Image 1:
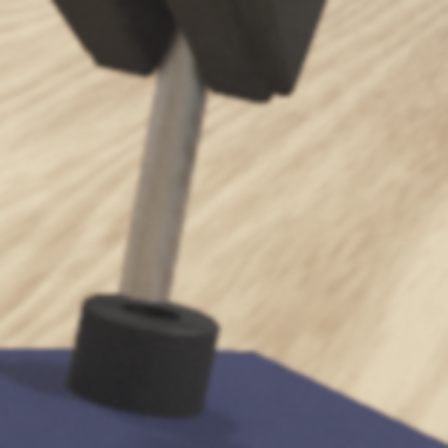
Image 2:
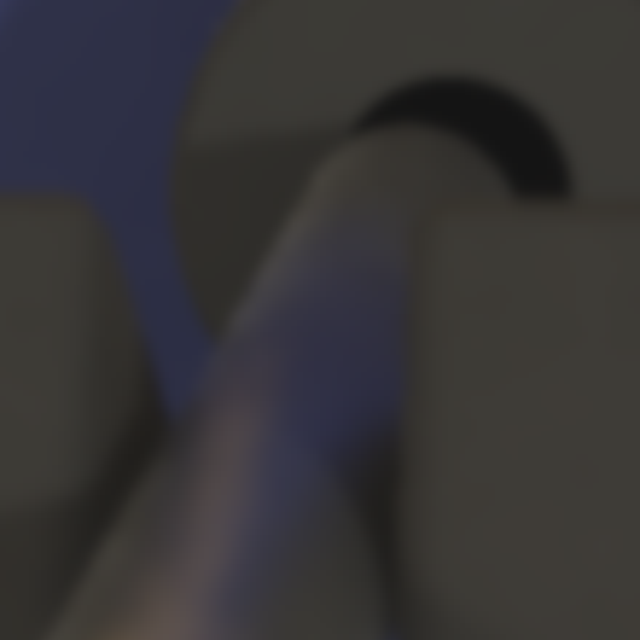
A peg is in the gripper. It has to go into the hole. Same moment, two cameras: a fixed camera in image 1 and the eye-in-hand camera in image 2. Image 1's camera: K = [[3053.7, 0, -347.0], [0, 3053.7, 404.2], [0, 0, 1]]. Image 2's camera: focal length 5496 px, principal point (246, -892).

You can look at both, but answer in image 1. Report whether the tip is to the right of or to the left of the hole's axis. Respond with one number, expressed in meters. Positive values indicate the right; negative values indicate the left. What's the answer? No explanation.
-0.0012
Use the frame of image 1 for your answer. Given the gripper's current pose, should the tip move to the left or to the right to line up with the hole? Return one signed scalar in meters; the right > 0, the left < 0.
0.0012
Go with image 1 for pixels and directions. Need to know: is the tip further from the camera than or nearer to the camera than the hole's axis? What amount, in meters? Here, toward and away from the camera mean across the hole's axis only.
0.0004 m nearer
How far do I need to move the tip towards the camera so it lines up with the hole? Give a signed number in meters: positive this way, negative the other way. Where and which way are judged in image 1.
-0.0004
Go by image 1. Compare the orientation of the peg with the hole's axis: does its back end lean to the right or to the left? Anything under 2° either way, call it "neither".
neither
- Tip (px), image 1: (144, 294)
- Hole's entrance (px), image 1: (151, 311)
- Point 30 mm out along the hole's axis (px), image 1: (207, 39)
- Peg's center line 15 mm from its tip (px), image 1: (169, 159)
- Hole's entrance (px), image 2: (451, 197)
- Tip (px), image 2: (409, 236)
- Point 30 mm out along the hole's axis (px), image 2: (370, 445)
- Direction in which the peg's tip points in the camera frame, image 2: [0.11, 0.02, 0.99]
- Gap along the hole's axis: 0.0017 m
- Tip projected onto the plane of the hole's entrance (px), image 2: (414, 224)
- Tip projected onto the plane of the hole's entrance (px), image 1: (140, 309)
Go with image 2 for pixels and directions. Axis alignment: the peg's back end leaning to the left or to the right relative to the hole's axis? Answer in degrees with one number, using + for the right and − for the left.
-1
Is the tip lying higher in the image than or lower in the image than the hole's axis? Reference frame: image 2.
Lower
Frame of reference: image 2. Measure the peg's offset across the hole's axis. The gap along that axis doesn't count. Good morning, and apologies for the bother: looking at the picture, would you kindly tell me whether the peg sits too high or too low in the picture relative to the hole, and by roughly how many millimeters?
Too low, by 0.7 mm
